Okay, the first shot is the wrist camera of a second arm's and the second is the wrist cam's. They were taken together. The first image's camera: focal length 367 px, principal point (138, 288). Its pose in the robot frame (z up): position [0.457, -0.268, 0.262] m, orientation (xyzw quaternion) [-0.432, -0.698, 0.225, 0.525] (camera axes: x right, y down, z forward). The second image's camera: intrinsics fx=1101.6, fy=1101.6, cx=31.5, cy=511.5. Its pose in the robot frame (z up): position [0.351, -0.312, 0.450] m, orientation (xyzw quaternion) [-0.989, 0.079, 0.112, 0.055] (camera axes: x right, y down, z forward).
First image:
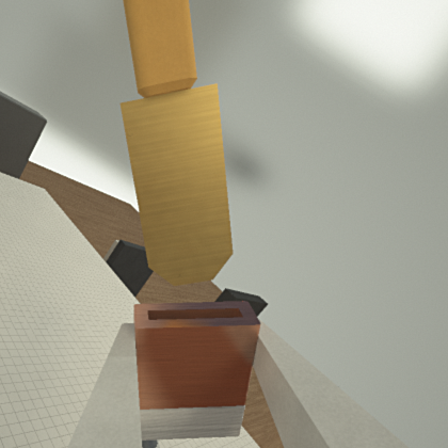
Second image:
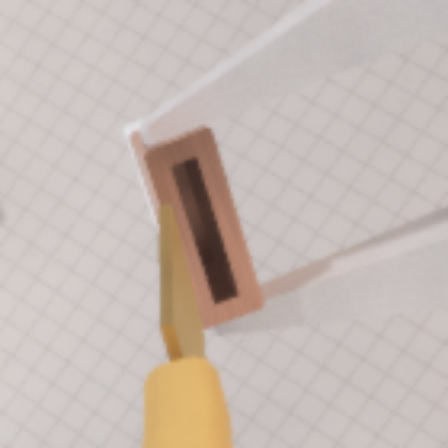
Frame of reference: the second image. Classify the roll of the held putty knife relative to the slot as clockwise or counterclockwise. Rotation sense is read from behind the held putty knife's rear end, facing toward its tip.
clockwise

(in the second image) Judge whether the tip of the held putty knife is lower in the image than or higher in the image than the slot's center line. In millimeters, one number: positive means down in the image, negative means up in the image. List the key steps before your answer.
Tip at (181, 251), slot at (206, 232)
Gap along the axis ≈ 8.2 mm
Pushed straight in, it lands at (176, 243)
Its miss has a component of 11.0 px down in the image
Scale that way ≈ 4.83 px/mm
Offset = 11.0 / 4.83 = 2.3 mm
Answer: 2.3

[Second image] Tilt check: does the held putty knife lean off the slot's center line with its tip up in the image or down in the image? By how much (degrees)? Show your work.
Tip at (181, 251)
50 mm back along its center line: (186, 376)
If it were straight, that would be at (221, 316)
The difference has a component of 62.7 px down in the image
At about 5.89 px/mm, that's 62.7 / 5.89 = 10.6 mm
Its rear end leans asin(10.6 / 50) = 12° that way, so its tip points up in the image
Answer: up, 12°

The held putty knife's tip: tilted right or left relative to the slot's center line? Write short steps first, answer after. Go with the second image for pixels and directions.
Tip at (181, 251)
50 mm back along its center line: (186, 376)
If it were straight, that would be at (221, 316)
The difference has a component of 29.2 px left
At about 6.05 px/mm, that's 29.2 / 6.05 = 4.8 mm
Its rear end leans asin(4.8 / 50) = 6° that way, so its tip points right
Answer: right
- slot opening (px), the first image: (194, 313)
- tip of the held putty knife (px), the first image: (193, 282)
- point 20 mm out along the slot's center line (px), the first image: (199, 258)
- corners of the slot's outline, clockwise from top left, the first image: (147, 310), (238, 308), (243, 317), (148, 319)
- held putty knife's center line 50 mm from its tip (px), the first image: (171, 120)
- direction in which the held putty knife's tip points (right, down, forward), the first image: [0.17, 0.93, 0.33]
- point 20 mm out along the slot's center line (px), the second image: (221, 252)
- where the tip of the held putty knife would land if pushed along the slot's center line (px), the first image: (191, 303)
